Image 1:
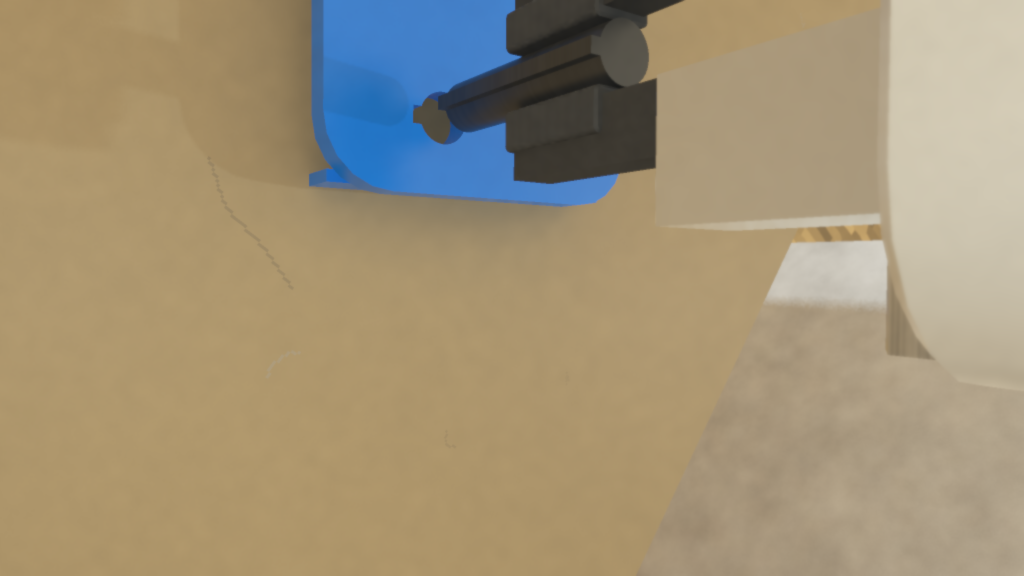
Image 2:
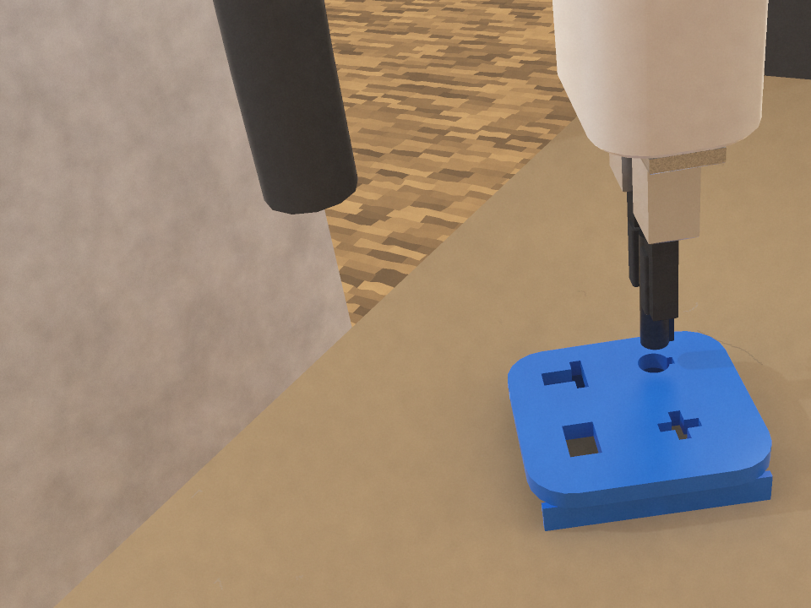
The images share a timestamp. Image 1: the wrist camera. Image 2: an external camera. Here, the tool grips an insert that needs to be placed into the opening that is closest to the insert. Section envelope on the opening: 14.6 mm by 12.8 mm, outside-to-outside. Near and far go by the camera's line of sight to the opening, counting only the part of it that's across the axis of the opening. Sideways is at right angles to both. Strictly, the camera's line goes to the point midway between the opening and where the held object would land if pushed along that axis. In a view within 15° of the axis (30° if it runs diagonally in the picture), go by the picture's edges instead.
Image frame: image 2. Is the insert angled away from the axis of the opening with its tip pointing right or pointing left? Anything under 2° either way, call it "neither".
neither
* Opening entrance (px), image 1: [443, 118]
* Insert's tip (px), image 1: [466, 107]
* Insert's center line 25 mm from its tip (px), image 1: [531, 85]
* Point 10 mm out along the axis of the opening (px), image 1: [464, 110]
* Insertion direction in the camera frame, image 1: [-0.57, -0.02, 0.82]
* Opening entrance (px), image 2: [653, 363]
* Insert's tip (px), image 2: [654, 341]
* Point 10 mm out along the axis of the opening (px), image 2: [653, 344]
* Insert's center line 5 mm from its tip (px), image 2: [654, 331]
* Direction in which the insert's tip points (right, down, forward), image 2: [0.15, 0.82, 0.56]
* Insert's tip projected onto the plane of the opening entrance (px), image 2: [654, 363]
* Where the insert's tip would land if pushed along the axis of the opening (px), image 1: [442, 116]
